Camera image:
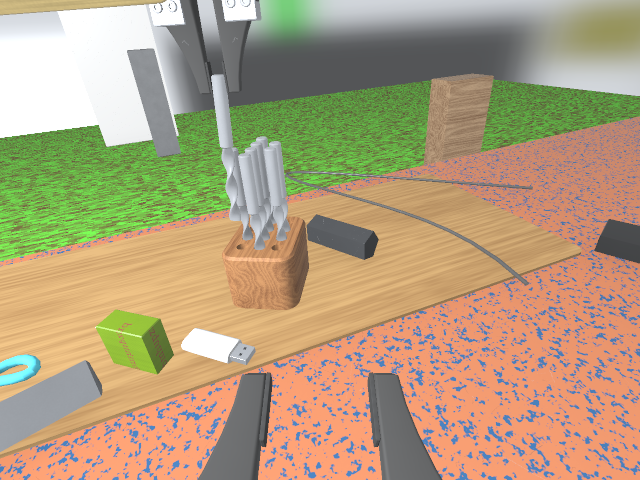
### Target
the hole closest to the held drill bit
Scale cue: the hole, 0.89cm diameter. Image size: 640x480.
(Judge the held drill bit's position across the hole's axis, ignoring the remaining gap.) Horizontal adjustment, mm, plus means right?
1 mm
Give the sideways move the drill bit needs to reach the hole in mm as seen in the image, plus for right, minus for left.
+1 mm
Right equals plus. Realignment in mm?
1 mm
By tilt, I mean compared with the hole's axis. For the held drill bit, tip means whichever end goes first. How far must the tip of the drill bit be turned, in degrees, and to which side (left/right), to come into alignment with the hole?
4 degrees, right
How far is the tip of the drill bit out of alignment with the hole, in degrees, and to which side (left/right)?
4 degrees, left
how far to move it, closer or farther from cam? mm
farther, 3 mm
